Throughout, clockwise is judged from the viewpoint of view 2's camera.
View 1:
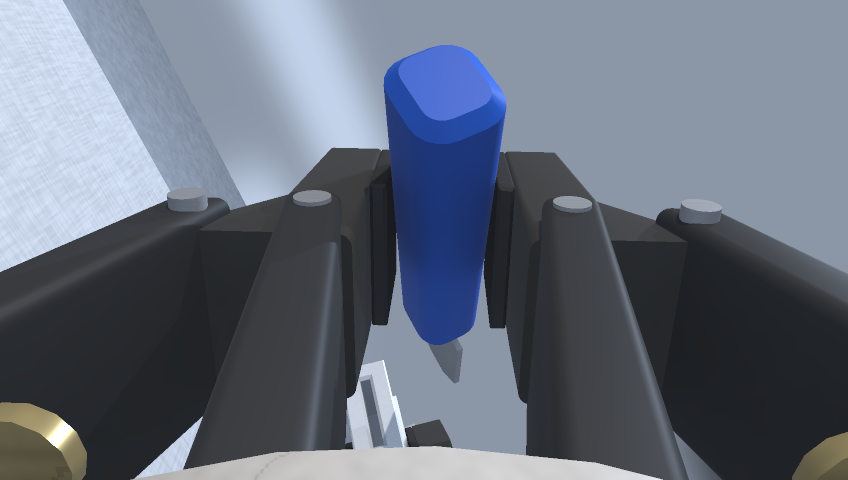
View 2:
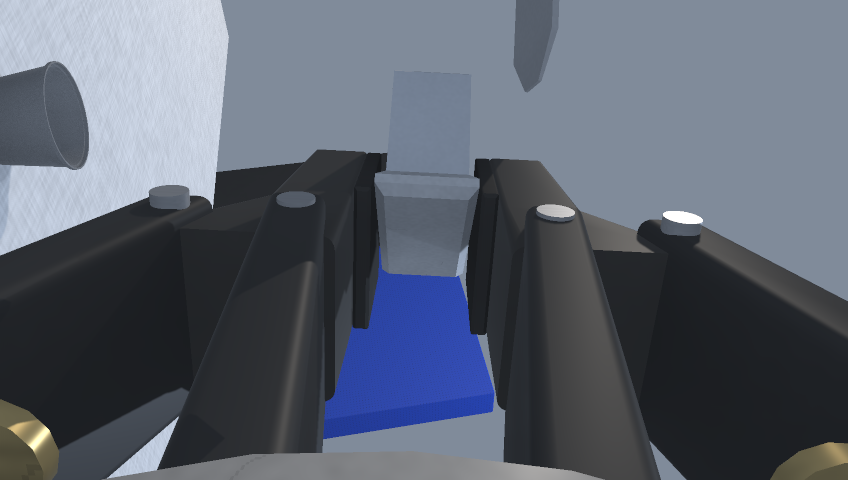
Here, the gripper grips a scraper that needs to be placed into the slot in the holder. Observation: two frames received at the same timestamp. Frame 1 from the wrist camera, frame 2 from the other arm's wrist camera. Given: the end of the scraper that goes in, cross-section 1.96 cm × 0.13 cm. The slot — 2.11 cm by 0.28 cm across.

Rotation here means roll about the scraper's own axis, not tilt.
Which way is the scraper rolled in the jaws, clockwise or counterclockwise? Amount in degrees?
clockwise, 29°
